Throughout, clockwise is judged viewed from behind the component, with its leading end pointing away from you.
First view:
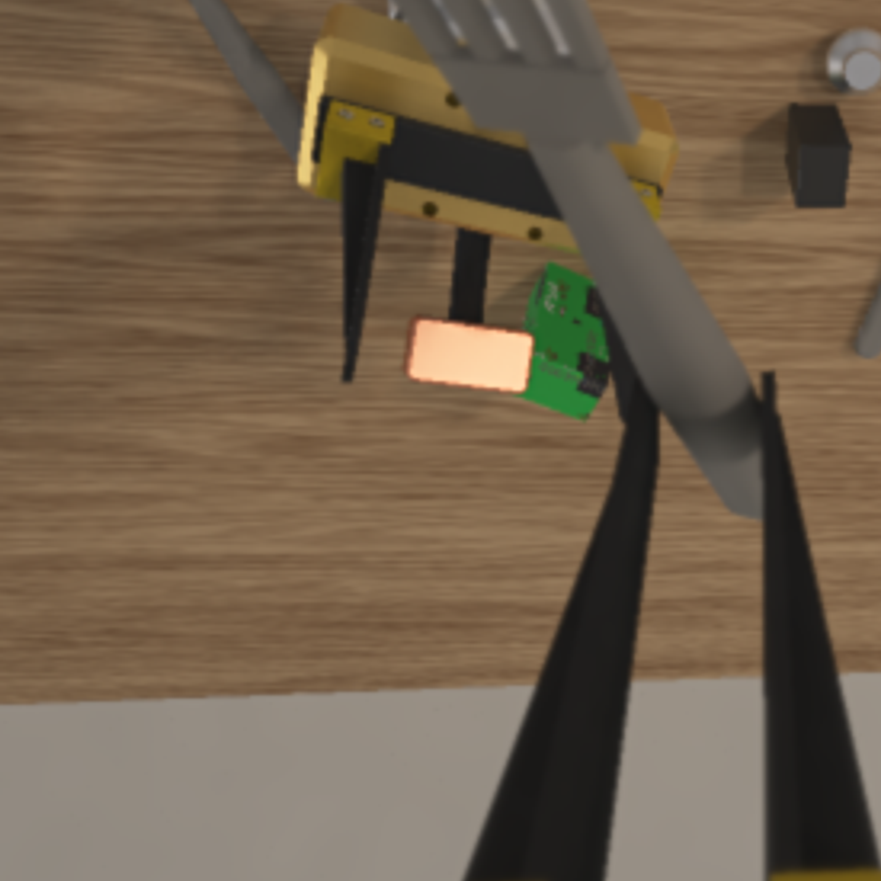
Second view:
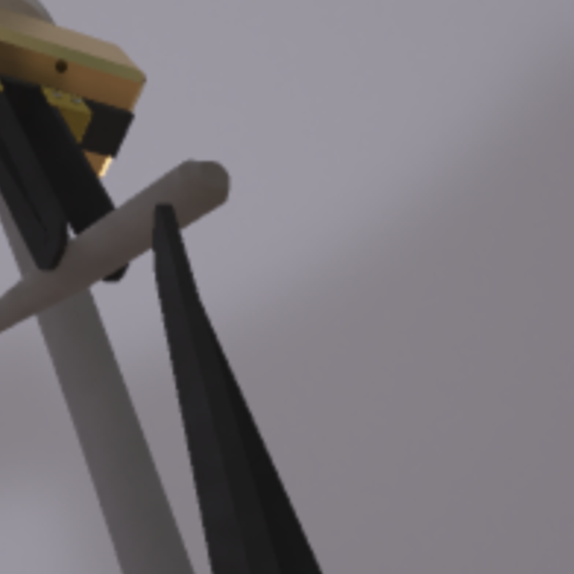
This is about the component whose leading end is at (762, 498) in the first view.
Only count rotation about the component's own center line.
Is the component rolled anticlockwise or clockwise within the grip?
clockwise
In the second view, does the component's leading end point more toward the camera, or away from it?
toward
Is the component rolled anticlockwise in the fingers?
no
